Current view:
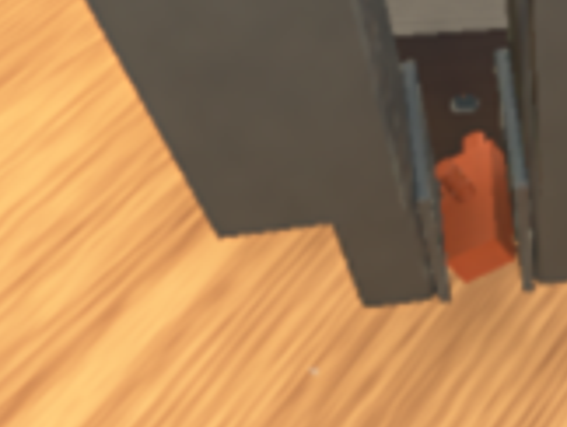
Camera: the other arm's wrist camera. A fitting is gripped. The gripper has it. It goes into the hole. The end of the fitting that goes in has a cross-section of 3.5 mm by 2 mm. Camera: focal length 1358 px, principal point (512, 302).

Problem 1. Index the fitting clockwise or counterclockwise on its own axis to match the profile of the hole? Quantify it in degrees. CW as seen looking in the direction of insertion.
Can't tell exactly from this view: somewhere between 42.0° clockwise and 2.0° counterclockwise. I'd look again from closer, or from another side.

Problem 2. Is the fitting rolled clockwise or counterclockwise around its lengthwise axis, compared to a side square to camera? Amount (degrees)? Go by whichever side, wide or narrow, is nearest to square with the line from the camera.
Can't tell exactly from this view: probably between 15.0° counterclockwise and 59.0° counterclockwise. A closer look or another angle would help.

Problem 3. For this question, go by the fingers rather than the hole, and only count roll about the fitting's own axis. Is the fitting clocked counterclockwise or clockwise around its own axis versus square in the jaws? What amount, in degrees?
Hard to tell from this view: somewhere between 21.0° counterclockwise and 65.0° counterclockwise. A closer look or another angle would help.

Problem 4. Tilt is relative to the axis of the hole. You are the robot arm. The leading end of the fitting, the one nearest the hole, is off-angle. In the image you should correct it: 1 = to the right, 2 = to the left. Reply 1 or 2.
2

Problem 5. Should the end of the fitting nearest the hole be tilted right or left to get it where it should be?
left

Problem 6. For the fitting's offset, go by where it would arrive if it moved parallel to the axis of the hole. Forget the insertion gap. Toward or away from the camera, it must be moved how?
Toward the camera
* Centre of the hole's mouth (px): (465, 102)
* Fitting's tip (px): (473, 139)
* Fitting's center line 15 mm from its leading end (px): (477, 206)
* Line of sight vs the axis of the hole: 37.9°
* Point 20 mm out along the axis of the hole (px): (476, 189)
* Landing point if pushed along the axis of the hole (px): (471, 119)
